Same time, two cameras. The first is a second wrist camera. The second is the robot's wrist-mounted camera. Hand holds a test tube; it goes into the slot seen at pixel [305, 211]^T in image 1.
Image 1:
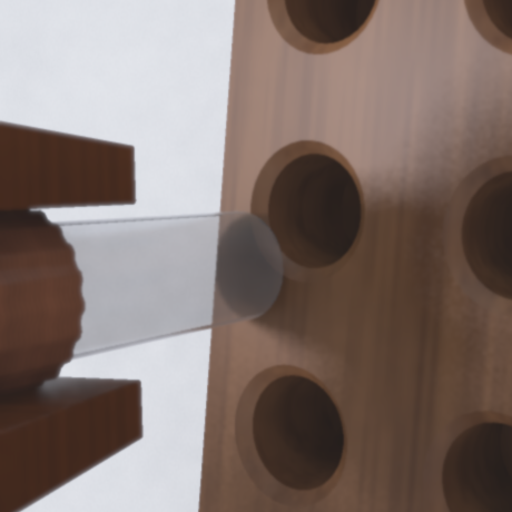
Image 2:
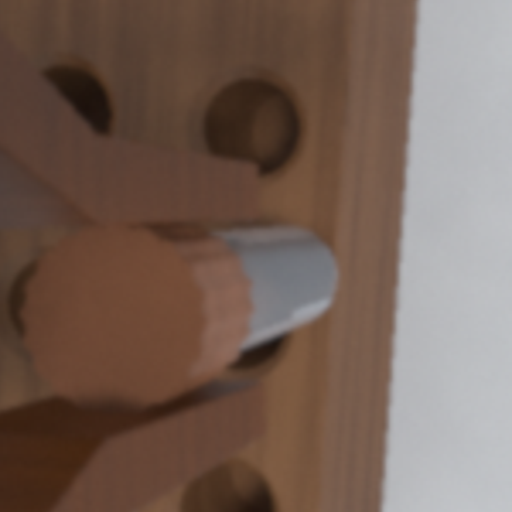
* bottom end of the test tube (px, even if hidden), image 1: [243, 265]
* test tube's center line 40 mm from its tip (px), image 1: [17, 297]
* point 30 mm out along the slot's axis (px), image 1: [158, 214]
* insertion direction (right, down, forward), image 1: [0.47, 0.01, 0.88]
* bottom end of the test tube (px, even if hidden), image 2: [290, 275]
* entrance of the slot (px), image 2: [234, 323]
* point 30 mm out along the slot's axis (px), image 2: [137, 361]
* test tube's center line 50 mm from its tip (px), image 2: [121, 316]
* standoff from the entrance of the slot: 1 mm
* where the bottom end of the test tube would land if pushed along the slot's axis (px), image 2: [293, 274]
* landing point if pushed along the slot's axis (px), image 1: [249, 264]

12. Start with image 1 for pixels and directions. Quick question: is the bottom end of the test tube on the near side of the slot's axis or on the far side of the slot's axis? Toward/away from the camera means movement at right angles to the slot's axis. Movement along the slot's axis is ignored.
far side

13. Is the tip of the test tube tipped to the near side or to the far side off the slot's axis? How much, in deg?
0 deg

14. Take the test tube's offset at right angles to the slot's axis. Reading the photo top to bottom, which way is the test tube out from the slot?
Toward the bottom
